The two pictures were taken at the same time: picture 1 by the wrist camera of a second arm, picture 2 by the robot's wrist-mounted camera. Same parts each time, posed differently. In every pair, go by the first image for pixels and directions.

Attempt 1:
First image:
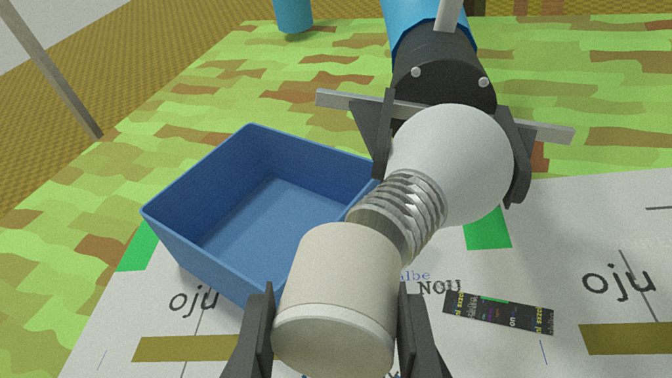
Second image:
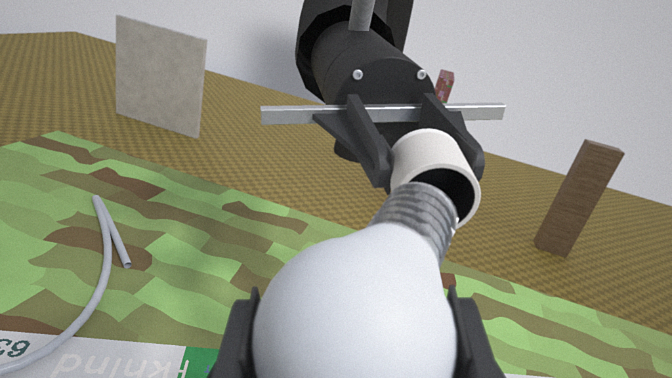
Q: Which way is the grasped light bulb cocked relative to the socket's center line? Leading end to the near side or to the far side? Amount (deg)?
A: near side, 3°
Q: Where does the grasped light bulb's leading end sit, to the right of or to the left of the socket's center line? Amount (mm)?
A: right, 7.0 mm
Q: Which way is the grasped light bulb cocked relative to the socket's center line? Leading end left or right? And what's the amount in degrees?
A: left, 26°
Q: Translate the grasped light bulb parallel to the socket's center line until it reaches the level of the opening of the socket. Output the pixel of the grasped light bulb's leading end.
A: (372, 261)
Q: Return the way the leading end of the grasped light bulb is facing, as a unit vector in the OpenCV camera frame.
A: [-0.59, 0.46, -0.67]

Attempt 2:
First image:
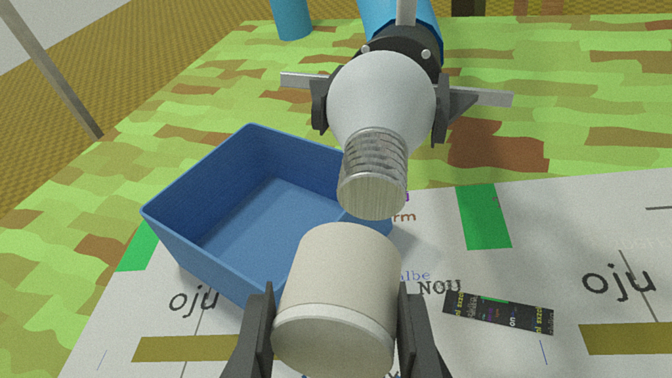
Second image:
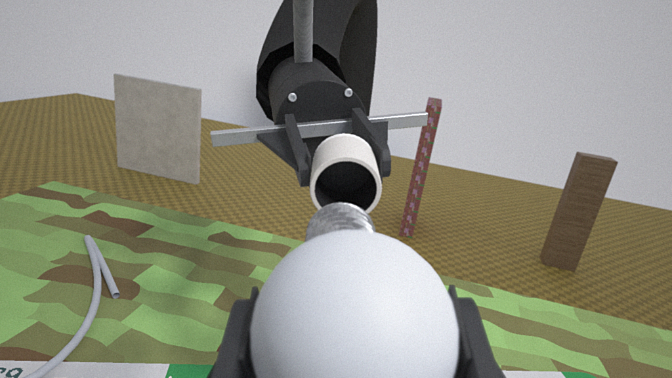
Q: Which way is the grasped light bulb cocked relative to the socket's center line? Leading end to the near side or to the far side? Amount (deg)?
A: far side, 6°
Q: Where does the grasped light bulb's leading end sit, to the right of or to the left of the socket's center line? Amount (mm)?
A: right, 3.4 mm
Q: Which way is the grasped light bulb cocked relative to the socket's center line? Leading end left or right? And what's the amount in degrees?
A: right, 3°
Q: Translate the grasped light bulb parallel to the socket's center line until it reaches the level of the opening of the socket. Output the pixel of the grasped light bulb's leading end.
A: (359, 266)
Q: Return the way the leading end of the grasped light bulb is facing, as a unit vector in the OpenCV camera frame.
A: [-0.13, 0.72, -0.68]
